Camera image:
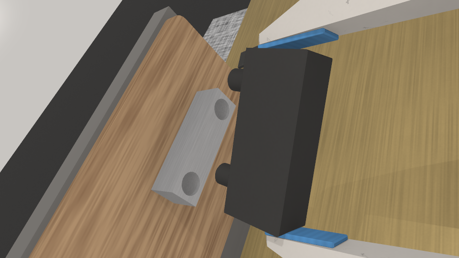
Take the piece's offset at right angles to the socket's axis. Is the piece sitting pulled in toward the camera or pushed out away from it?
Pulled in toward the camera, 4 mm.
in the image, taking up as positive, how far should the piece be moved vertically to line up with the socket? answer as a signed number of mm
-7 mm
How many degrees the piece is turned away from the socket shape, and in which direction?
32° counterclockwise
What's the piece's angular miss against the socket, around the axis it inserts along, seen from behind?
32 degrees counterclockwise
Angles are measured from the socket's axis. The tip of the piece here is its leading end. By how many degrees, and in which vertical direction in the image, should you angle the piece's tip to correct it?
13° down
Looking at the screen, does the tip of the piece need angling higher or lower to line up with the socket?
Lower
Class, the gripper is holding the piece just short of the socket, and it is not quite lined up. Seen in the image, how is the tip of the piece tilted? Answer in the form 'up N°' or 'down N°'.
up 13°
